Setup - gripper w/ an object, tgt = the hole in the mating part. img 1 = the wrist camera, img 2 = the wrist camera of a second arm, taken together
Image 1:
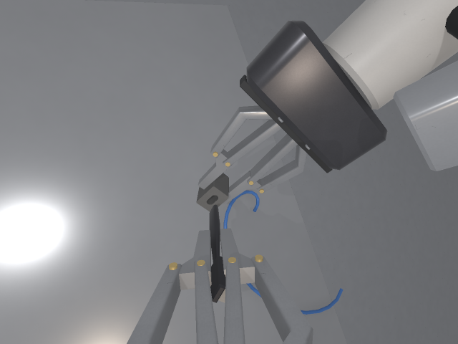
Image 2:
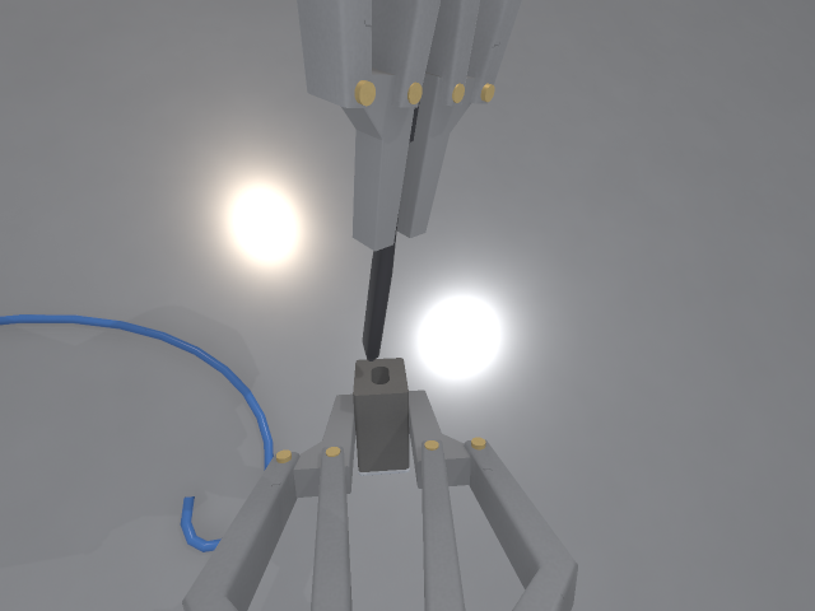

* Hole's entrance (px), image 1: (212, 200)
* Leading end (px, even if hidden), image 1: (213, 208)
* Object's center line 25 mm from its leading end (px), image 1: (214, 220)
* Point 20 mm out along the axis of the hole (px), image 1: (211, 213)
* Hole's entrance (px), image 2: (380, 375)
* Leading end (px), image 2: (369, 354)
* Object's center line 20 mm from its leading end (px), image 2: (375, 316)
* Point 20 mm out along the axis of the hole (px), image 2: (378, 329)
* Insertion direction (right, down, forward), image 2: [0.01, 0.94, 0.35]
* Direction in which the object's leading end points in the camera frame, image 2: [-0.16, 0.79, 0.59]
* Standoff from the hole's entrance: 8.5 mm
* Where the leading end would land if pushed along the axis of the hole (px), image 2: (370, 373)
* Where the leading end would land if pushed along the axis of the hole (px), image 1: (214, 203)
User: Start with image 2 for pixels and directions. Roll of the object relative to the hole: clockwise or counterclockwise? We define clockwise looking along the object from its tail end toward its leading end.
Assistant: Counterclockwise
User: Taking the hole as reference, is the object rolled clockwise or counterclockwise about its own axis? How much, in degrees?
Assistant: Counterclockwise, 13.4 degrees
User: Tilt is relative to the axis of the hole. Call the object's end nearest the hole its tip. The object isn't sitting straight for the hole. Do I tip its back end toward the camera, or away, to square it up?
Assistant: Away
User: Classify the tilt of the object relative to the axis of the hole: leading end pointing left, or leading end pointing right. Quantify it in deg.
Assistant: Left, 8.1 degrees
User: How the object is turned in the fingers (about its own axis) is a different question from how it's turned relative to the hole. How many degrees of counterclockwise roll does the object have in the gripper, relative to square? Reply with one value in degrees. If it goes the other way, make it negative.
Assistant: -30.7
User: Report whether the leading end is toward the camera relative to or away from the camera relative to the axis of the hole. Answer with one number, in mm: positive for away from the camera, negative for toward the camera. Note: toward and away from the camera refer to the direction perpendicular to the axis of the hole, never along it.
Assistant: 1.9
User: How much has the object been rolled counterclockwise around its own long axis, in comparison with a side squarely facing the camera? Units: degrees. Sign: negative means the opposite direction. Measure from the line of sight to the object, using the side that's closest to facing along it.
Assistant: 18.1
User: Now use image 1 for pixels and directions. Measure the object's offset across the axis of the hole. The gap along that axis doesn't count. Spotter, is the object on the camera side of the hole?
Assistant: No
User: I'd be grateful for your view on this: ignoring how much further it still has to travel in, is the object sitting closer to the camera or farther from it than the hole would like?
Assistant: farther
